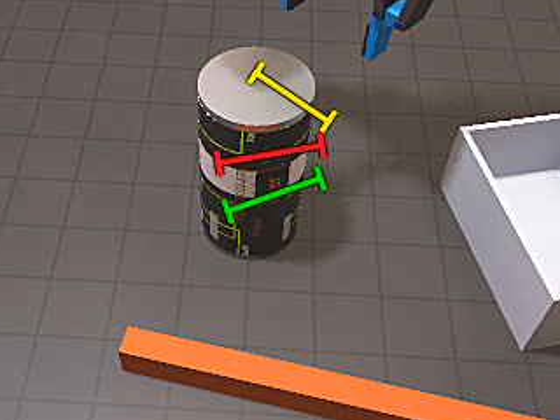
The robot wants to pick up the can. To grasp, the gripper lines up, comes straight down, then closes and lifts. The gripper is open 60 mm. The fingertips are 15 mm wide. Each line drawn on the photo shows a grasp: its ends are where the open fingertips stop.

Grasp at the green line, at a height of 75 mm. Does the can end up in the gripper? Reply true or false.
false
